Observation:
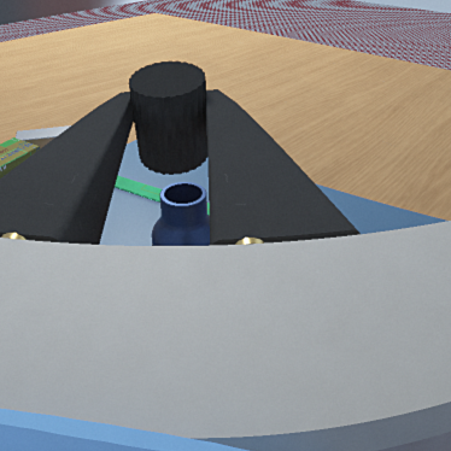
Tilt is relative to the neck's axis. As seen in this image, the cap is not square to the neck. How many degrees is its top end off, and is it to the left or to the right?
2 degrees, to the left
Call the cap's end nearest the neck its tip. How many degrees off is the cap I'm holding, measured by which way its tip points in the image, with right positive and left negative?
2°
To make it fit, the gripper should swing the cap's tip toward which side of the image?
Left
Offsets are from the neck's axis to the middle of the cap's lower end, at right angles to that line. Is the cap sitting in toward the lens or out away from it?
in
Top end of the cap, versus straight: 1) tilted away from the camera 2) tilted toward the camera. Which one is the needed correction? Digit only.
1
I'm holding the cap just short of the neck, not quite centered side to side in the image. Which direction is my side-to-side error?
Leftward.
